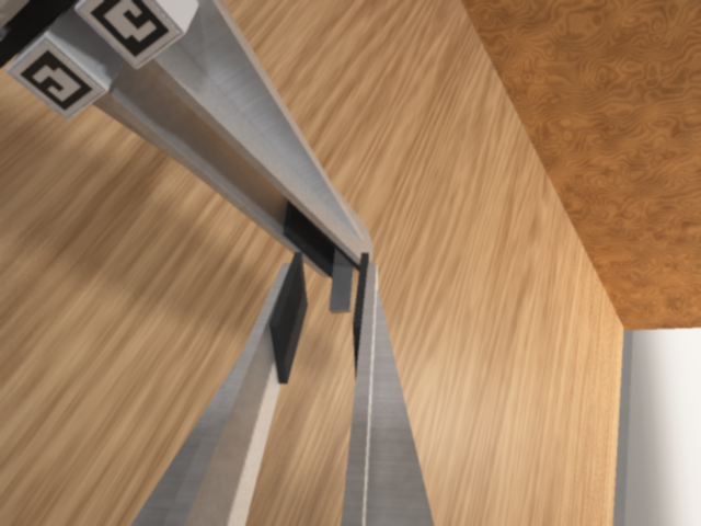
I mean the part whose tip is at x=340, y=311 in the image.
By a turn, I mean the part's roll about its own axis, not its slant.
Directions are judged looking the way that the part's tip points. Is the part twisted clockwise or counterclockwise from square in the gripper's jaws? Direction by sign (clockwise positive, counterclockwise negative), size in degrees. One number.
-18
